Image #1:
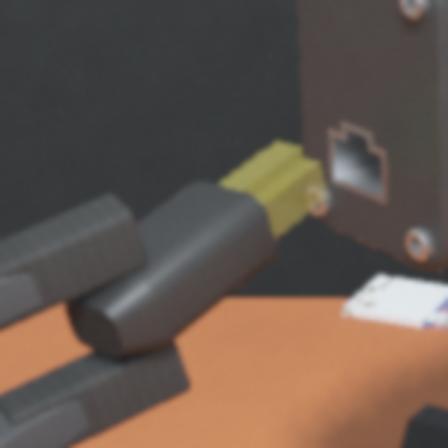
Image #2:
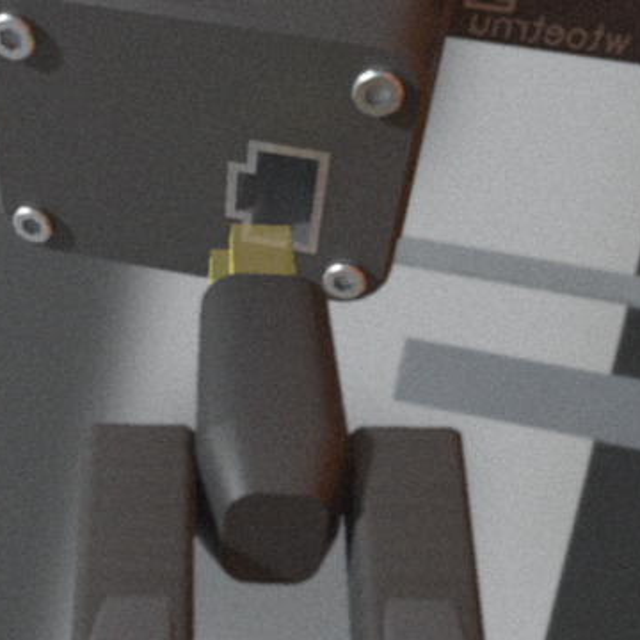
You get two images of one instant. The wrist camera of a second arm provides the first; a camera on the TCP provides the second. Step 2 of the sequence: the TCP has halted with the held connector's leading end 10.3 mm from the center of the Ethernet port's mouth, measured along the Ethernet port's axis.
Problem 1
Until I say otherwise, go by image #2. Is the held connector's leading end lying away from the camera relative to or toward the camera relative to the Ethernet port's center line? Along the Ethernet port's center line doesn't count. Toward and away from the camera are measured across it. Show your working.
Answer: Image #2: tip at (256, 269), Ethernet port at (283, 199)
Image #1: tip at (297, 172), Ethernet port at (358, 166)
Let g be the gap along the axis, d the offset away from image #2's camera, and s the offset to the right in image #2
s ≈ -0.4 mm
In image #2 it looks 8.5 mm out along the axis: 0.6 g + 0.8 d = 8.5
In image #1 it looks 9.6 mm out along the axis: 0.82 g + 0.46 d + 0.34 s = 9.6
Solving: g = 10.2 mm, d = 3.0 mm
So: away
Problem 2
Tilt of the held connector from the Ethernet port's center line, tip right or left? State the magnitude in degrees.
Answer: left, 11°
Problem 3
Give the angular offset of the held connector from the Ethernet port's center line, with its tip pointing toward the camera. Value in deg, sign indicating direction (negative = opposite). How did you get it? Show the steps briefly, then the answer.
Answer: Tip at (256, 269)
30 mm back along its center line: (266, 425)
If it were straight, that would be at (194, 459)
The difference has a component of 44.8 px toward the camera
At about 6.6 px/mm, that's 44.8 / 6.6 = 6.8 mm
Its rear end leans asin(6.8 / 30) = 13° that way, so its tip points away from the camera
So: -13
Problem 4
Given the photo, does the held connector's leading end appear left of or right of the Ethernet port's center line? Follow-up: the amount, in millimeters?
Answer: left, 0.4 mm
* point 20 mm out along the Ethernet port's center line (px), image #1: (258, 198)
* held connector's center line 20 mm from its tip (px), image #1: (214, 236)
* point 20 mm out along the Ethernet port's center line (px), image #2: (248, 307)
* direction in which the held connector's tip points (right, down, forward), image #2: [0.03, -0.65, 0.76]
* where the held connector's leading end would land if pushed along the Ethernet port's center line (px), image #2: (273, 216)
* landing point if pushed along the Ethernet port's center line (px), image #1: (347, 156)
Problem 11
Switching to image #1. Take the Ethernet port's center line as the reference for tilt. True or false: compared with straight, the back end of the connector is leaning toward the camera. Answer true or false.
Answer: true
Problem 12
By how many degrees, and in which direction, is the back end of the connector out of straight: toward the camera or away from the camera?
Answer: 4°, toward the camera
